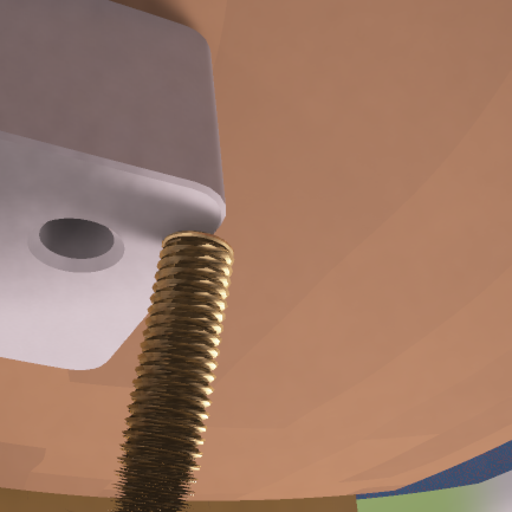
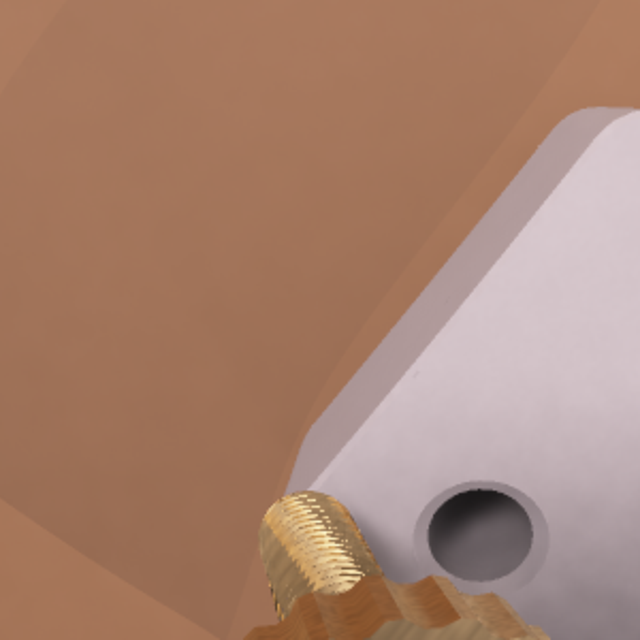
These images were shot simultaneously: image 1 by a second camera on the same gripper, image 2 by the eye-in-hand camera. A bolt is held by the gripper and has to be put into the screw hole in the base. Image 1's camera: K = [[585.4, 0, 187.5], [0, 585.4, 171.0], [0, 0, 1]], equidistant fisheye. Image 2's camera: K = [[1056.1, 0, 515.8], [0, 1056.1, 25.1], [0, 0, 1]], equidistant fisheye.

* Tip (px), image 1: x=198, y=247
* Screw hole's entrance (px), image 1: x=75, y=247
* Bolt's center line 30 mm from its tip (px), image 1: x=156, y=472
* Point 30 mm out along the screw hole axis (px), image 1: x=60, y=459
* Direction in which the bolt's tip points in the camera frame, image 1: [0.17, -0.82, 0.55]
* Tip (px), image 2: x=307, y=535
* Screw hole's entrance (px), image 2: x=481, y=542
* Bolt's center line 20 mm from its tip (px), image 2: x=338, y=612
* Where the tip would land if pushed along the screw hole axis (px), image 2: x=309, y=526
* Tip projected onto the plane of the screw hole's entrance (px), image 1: x=197, y=233
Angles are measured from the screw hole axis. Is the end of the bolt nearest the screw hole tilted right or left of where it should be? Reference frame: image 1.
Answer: right
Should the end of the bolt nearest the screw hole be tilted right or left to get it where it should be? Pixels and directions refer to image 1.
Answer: left
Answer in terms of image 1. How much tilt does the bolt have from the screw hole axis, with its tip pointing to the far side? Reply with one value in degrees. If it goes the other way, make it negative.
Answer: -8
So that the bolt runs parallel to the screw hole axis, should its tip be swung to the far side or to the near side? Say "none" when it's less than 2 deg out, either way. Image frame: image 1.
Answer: Far side
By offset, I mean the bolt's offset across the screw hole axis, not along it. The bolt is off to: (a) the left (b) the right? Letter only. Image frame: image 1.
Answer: b
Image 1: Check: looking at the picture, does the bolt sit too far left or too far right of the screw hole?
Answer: Too far right
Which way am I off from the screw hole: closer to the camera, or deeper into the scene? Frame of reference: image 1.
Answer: Closer to the camera.
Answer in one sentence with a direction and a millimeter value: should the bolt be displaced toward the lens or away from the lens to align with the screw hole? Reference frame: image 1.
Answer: It should be displaced 4.2 mm away from the lens.
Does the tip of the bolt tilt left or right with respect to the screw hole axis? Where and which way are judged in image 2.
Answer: Left
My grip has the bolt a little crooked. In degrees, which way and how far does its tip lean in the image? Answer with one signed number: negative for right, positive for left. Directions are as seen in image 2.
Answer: 13°
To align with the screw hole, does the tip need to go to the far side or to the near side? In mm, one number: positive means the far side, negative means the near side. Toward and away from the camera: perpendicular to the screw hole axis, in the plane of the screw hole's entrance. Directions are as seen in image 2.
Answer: 0.5
